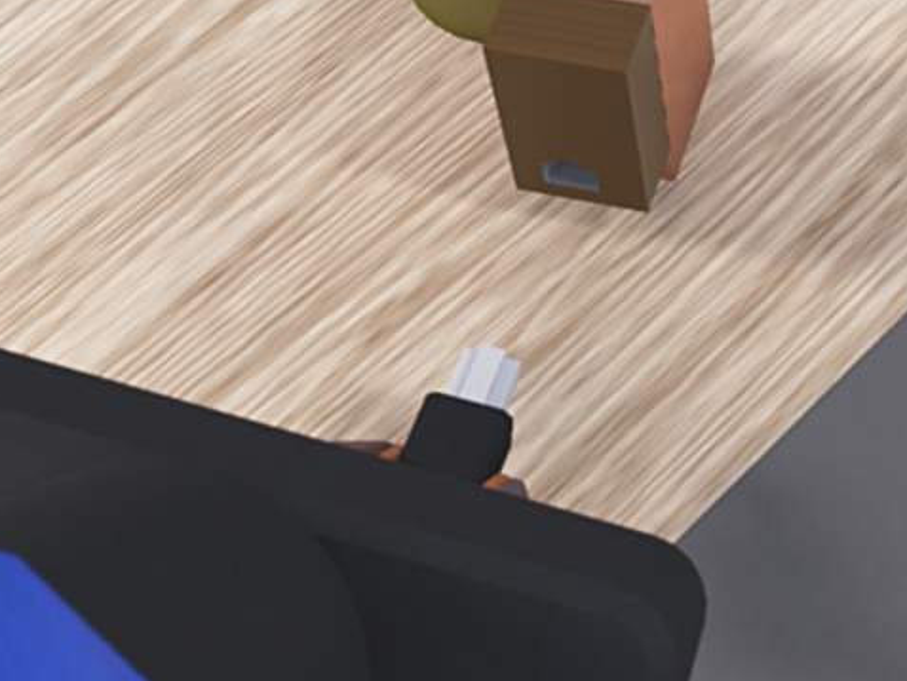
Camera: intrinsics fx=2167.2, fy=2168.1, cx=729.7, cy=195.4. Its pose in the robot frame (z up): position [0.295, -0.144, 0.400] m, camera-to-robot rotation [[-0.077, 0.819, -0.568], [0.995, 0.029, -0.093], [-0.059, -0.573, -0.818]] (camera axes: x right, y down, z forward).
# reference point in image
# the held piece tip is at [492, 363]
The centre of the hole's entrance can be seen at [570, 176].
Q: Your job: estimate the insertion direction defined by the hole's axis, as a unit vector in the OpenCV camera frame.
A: [0.25, -0.80, 0.54]

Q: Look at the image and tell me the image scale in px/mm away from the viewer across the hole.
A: 2.5

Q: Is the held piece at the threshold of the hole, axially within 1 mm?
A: no

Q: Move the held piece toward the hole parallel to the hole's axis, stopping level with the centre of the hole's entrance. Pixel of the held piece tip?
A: [567, 159]

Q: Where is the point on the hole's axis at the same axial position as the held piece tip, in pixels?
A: [496, 379]

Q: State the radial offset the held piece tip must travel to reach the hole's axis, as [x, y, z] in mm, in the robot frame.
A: [0.0, -0.2, -6.5]

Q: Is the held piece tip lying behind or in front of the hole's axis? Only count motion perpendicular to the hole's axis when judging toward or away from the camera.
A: in front

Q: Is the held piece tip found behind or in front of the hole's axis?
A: in front

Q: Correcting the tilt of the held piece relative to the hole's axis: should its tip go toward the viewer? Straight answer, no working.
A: yes

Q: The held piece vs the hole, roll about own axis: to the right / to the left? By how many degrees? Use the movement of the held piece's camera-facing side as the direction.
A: 8 degrees right

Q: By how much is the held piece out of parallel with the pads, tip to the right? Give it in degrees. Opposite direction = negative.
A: -1

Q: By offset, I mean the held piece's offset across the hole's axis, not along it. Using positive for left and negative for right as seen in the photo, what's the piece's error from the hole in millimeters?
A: +1.9 mm

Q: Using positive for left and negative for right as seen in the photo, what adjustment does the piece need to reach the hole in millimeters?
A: -1.9 mm

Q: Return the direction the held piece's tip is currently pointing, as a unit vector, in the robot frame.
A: [-0.97, 0.14, -0.20]

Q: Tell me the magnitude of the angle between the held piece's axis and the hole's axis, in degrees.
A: 12
